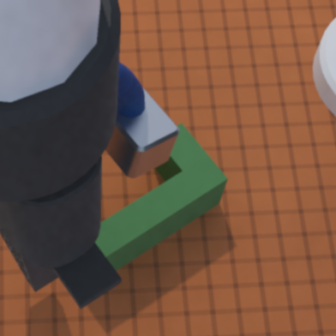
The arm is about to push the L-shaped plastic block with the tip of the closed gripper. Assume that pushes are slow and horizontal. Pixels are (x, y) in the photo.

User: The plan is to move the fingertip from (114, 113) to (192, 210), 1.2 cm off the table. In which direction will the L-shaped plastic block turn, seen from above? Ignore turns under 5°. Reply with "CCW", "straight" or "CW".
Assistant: CW

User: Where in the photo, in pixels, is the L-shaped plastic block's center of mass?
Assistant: (158, 205)
